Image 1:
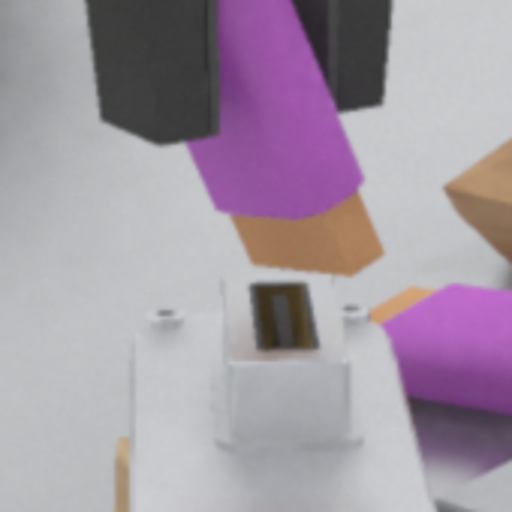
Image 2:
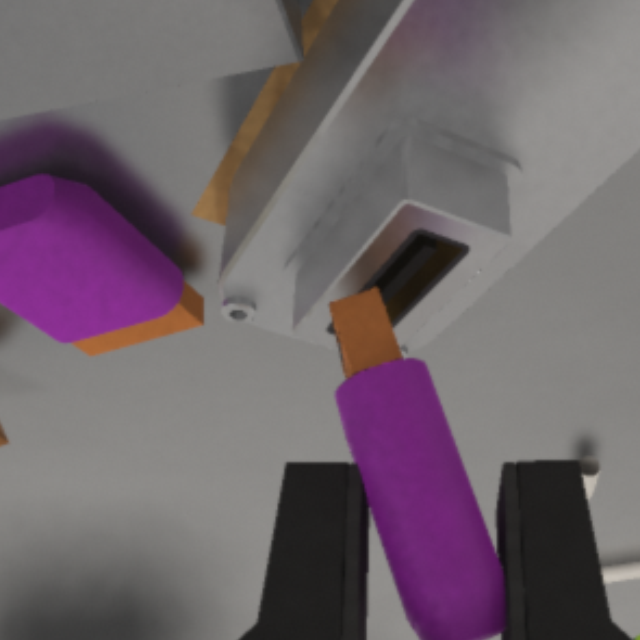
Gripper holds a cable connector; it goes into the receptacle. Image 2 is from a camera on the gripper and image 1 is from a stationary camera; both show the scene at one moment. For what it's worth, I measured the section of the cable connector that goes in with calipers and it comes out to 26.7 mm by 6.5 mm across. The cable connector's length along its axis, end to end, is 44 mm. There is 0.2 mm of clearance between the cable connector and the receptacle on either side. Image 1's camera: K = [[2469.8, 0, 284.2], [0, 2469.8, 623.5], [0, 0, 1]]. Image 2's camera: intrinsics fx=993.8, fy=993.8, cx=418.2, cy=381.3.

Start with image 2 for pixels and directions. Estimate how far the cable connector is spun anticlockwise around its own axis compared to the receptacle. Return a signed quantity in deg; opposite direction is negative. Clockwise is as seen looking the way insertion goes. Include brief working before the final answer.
Across its tip, its midline runs from (335, 338) to (380, 323)
Matched to the receptacle, that would run from (338, 333) to (377, 329)
So it's rolled about 31° anticlockwise
Final answer: 31
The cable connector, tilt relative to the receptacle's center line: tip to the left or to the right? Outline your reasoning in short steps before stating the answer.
Tip at (358, 331)
30 mm back along its center line: (430, 536)
If it were straight, that would be at (351, 536)
The difference has a component of 80.0 px to the right
At about 7.91 px/mm, that's 80.0 / 7.91 = 10.1 mm
Its tail end leans asin(10.1 / 30) = 20° that way, so its tip points to the left
Final answer: Left
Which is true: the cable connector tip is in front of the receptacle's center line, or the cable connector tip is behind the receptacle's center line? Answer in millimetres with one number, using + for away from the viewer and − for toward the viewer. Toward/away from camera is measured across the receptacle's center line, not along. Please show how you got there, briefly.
Image 2: tip at (358, 331), receptacle at (393, 291)
Image 1: tip at (317, 260), receptacle at (283, 315)
Let g be the gap along the axis, d the offset away from image 2's camera, and s the offset to the right in image 2
s ≈ -4.9 mm
In image 2 it looks 5.5 mm out along the axis: 0.82 g + 0.57 d + 0.01 s = 5.5
In image 1 it looks 4.9 mm across the axis (right is positive): -0.49 d - 0.87 s = 4.9
Solving: g = 7.7 mm, d = -1.3 mm
Final answer: -1.3
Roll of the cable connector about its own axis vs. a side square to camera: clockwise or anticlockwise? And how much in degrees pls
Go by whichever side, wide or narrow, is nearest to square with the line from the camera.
Clockwise, 4°
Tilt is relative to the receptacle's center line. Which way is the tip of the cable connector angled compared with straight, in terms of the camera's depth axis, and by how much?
Toward the camera, 11°
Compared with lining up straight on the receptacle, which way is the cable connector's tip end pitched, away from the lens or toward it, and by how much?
Toward the lens, 11°
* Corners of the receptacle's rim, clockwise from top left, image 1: (254, 284), (301, 283), (313, 348), (263, 349)
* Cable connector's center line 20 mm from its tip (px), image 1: (261, 133)
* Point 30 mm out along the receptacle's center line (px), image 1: (281, 108)
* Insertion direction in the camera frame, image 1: [0.01, 0.89, 0.45]
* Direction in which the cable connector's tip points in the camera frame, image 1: [0.39, 0.82, 0.42]
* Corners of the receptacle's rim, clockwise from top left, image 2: (419, 232), (464, 248), (372, 342), (331, 330)
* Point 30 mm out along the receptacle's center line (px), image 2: (391, 484)
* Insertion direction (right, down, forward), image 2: [0.00, -0.87, 0.50]
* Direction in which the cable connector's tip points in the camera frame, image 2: [-0.33, -0.90, 0.28]
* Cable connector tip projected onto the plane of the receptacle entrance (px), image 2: (359, 285)
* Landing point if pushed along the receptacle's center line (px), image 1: (317, 312)
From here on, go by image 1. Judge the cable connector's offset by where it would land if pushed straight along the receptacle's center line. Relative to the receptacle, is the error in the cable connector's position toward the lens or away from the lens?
Away from the lens
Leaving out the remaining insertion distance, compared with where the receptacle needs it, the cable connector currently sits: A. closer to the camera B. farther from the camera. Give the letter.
B
